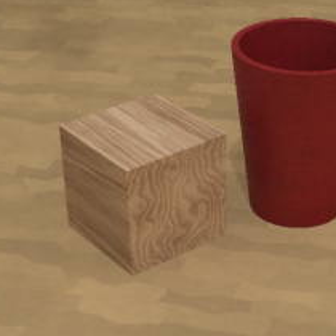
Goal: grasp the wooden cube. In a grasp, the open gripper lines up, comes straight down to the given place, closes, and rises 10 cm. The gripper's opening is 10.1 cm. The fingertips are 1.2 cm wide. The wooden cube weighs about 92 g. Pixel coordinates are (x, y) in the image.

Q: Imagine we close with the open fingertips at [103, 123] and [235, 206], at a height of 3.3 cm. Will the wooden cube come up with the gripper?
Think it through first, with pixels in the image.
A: Way in: clear.
The fingers overlap it by 2.1 cm from their tips.
Width at the pads: 5.3 cm
Once gripped, the pads press on it head-on.
Weight: about 92 g
Center of mass: [144, 181], 1.1 cm horizontally from the middle of where it's gripped
The pads can hold that.
Answer: Yes
